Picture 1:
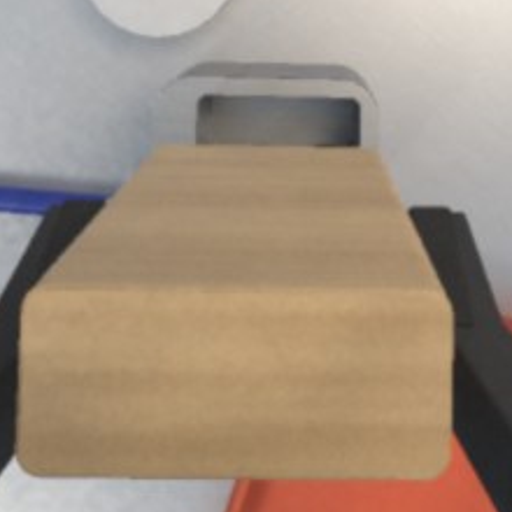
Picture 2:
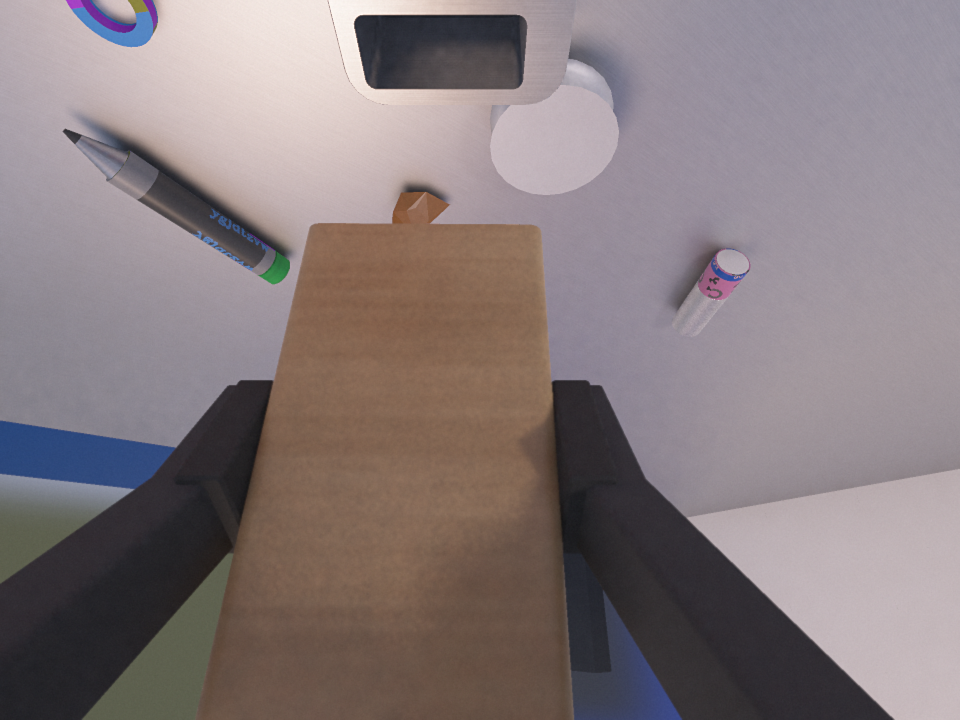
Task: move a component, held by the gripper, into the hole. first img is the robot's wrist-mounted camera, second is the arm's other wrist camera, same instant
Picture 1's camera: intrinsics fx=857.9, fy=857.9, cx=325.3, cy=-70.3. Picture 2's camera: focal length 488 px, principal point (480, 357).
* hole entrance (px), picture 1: (278, 132)
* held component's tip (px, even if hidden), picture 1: (266, 196)
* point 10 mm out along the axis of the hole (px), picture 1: (277, 138)
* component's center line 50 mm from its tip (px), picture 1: (253, 275)
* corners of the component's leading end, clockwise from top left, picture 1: (154, 146), (380, 150), (378, 246), (151, 243)
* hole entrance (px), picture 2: (442, 54)
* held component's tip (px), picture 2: (429, 255)
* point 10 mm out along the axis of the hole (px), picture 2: (441, 74)
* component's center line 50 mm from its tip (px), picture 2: (412, 471)
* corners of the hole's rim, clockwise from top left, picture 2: (351, 14), (528, 14), (522, 89), (367, 89)
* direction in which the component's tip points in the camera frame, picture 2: [0.01, -0.88, 0.47]
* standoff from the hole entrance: 0.0788 m
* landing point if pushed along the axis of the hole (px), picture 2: (442, 54)
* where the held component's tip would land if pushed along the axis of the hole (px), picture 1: (278, 132)
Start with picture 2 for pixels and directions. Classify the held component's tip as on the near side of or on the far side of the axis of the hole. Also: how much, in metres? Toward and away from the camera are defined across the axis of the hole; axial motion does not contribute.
0.0000 m
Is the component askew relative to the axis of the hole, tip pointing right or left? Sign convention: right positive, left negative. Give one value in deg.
0
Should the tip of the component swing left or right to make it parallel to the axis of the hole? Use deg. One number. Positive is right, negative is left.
0
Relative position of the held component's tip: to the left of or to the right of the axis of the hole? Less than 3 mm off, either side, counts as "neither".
neither
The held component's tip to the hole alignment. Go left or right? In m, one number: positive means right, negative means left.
0.0001
